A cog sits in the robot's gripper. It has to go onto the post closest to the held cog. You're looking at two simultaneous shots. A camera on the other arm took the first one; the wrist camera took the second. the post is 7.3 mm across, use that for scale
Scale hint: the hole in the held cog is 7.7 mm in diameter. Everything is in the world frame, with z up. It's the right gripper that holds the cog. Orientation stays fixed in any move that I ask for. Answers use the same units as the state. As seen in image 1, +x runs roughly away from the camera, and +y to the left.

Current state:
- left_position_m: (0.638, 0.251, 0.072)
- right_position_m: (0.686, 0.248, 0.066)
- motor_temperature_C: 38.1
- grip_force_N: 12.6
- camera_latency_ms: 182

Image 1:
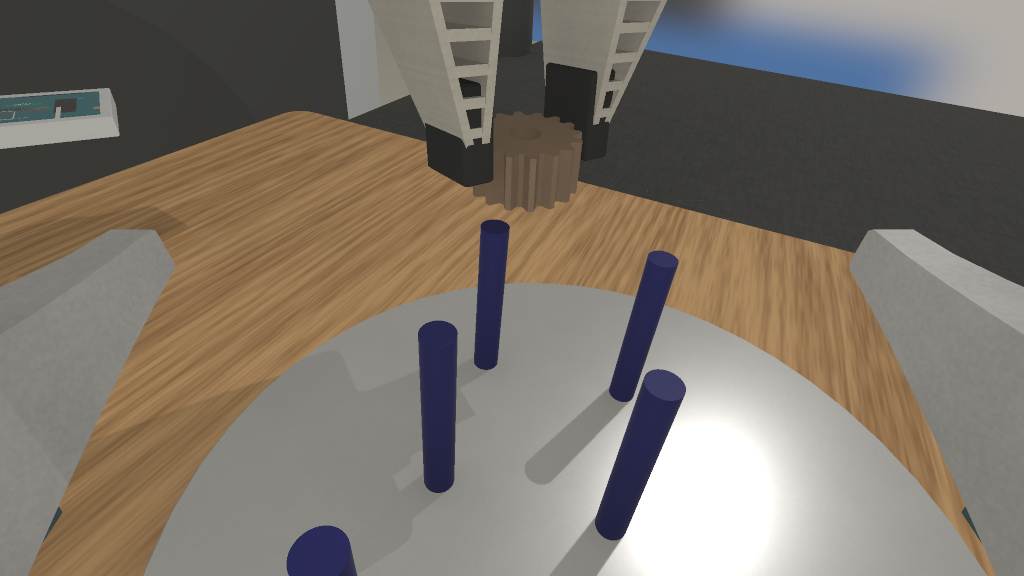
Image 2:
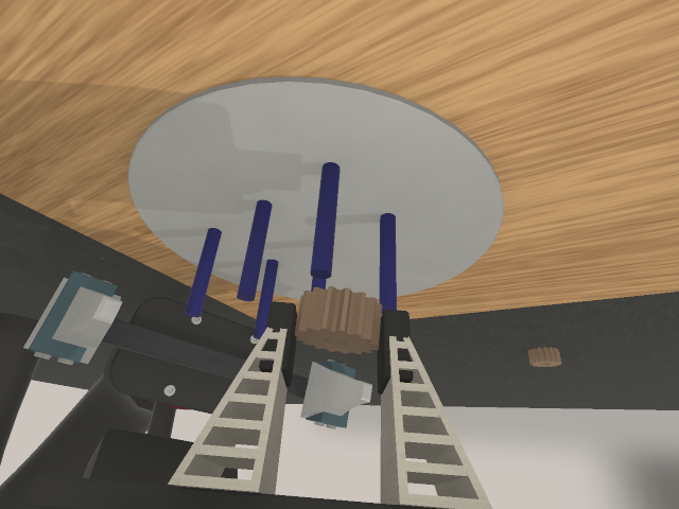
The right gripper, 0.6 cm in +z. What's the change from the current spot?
(0.000, 0.000, 0.006)

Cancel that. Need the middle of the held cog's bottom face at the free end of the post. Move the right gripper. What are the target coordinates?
(0.682, 0.254, 0.056)
